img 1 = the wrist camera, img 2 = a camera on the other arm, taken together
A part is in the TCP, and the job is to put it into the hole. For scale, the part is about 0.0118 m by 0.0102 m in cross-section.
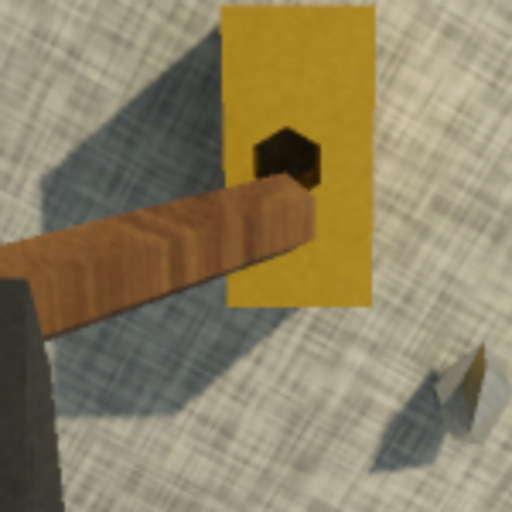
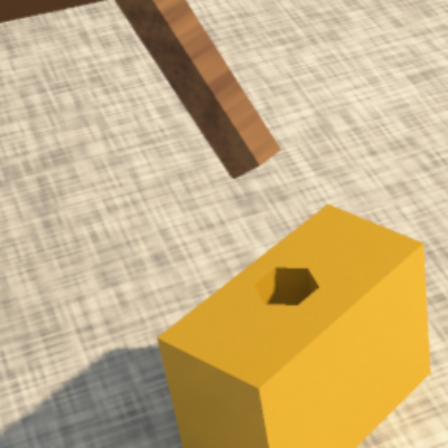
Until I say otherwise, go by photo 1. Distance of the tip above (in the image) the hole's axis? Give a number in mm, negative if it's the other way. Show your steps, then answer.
Tip at (285, 213), hole at (286, 165)
Gap along the axis ≈ 32.0 mm
Pushed straight in, it lands at (285, 183)
Its miss has a component of 17.7 px down in the image
Scale that way ≈ 5.76 px/mm
Offset = 17.7 / 5.76 = 3.1 mm
=> -3.1
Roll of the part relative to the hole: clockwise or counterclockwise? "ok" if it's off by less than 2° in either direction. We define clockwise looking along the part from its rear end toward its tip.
ok
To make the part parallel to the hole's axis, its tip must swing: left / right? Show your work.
Tip at (285, 213)
30 mm back along its center line: (145, 257)
If it were straight, that would be at (285, 258)
The difference has a component of 142.7 px left
At about 8.56 px/mm, that's 142.7 / 8.56 = 16.7 mm
Its rear end leans asin(16.7 / 30) = 34° that way, so its tip points right
=> Left
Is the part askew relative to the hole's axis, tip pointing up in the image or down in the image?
Up
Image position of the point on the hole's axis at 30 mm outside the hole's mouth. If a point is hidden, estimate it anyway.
(286, 190)
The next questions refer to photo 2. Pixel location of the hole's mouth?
(286, 286)
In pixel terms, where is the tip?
(255, 163)
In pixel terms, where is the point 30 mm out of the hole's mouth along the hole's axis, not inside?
(268, 164)
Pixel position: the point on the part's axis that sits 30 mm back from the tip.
(163, 21)
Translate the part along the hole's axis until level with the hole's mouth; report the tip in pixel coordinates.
(275, 293)
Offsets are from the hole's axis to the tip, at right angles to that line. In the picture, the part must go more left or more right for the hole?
More right
